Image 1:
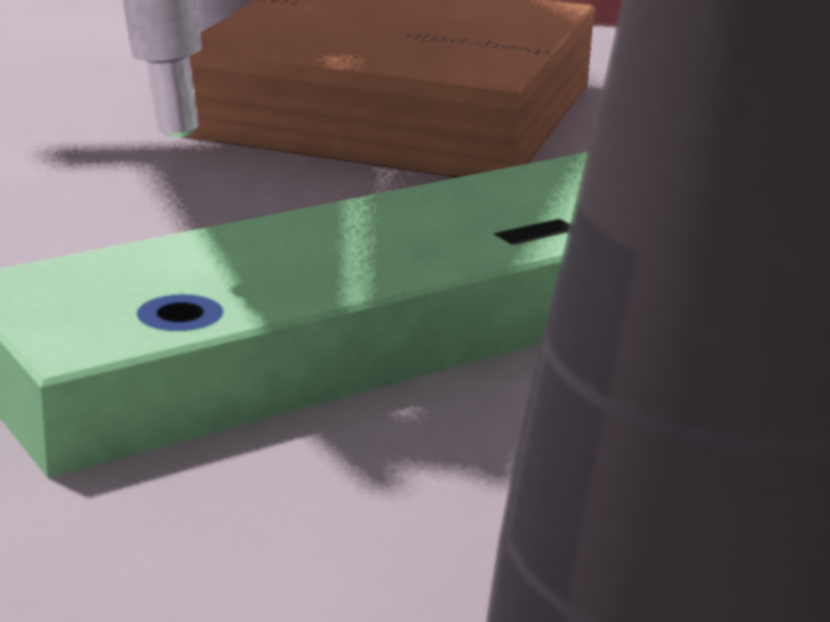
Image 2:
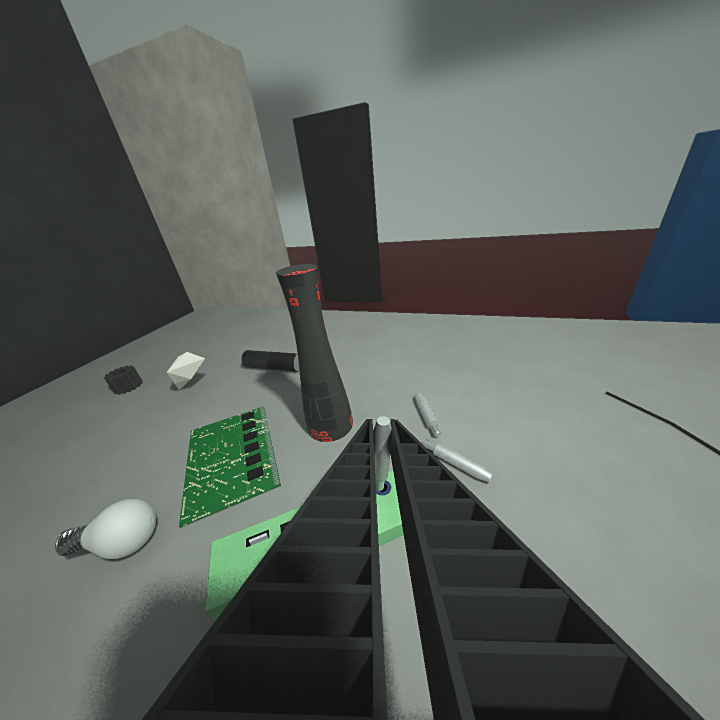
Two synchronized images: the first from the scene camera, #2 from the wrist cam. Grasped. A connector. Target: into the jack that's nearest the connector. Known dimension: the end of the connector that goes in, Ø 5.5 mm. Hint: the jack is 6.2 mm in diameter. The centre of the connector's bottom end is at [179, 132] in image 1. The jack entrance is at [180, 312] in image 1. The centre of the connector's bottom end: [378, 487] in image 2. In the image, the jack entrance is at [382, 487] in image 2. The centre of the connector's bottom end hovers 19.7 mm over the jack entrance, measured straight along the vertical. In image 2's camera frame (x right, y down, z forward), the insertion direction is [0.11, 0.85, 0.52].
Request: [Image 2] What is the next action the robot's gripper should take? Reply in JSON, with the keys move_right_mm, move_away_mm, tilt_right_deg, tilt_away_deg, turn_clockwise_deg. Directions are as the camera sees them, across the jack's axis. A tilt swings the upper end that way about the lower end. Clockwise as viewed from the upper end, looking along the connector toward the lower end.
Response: {"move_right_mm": 2.1, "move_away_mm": 13.1, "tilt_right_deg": -6, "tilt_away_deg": 2, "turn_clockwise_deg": 0}
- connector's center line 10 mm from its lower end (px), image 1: [167, 58]
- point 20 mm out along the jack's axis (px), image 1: [175, 166]
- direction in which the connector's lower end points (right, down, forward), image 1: [0.08, 0.90, 0.42]
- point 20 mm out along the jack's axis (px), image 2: [380, 466]
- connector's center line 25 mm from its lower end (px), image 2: [380, 457]
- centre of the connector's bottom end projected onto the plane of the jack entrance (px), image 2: [381, 507]
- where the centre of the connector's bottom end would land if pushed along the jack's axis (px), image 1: [183, 270]
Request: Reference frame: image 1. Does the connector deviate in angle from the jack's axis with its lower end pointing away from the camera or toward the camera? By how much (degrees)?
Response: 1° toward
